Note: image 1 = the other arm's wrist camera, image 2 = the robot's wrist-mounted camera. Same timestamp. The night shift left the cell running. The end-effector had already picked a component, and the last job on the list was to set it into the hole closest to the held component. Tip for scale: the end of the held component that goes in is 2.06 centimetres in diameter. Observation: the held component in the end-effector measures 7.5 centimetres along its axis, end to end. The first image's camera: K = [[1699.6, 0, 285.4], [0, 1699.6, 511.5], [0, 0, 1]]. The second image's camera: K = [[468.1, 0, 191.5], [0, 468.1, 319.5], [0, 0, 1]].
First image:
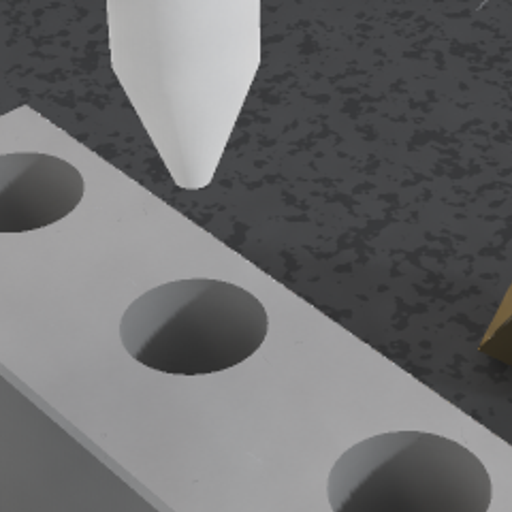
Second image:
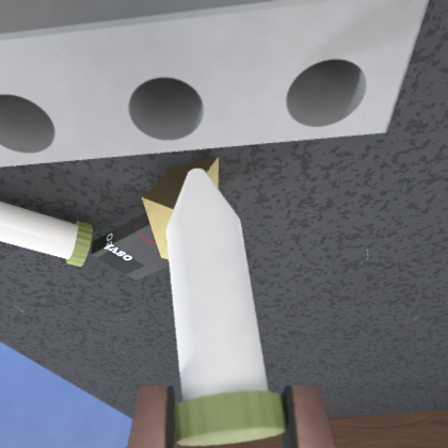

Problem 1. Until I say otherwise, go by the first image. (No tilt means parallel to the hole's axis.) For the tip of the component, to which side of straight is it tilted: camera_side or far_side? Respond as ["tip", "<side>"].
["tip", "camera_side"]
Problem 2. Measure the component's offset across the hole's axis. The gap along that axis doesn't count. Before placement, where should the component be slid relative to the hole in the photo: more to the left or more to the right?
It should be slid more to the left.
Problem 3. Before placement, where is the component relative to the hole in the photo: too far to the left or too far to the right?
It's too far to the right.
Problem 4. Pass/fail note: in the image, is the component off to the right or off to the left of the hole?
Off to the right
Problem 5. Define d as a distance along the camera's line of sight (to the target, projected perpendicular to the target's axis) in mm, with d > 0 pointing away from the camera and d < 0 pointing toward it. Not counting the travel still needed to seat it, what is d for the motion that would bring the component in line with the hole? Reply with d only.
-11.0
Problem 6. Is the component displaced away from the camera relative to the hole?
Yes
